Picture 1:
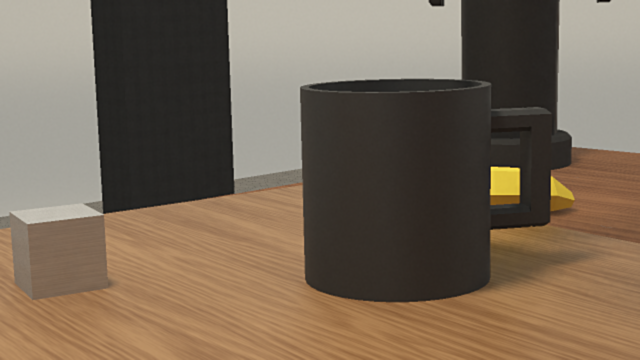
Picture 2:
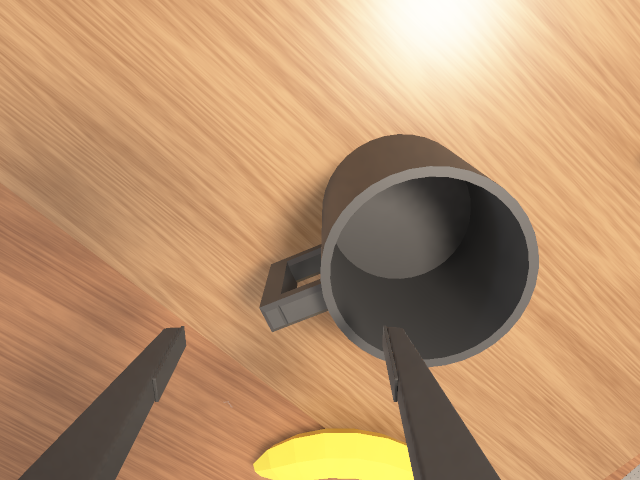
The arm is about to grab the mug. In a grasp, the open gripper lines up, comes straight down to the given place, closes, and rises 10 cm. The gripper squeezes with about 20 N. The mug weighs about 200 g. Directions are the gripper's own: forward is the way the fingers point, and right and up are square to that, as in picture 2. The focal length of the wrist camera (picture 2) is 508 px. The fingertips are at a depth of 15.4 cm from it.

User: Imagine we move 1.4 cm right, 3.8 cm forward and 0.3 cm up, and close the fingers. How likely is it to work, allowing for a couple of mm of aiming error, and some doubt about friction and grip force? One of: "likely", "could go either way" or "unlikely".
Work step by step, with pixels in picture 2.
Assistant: Open fingertips: [248, 276] and [409, 275]
Their height above the table: 7.3 cm
Way in: clear.
The fingers overlap it by 0.7 cm from their tips.
Width at the pads: 0.4 cm
Once gripped, the pads press on it head-on.
Weight: about 200 g
Center of mass: [396, 237], 3.1 cm horizontally from the middle of where it's gripped
The pads can hold that.
Answer: likely
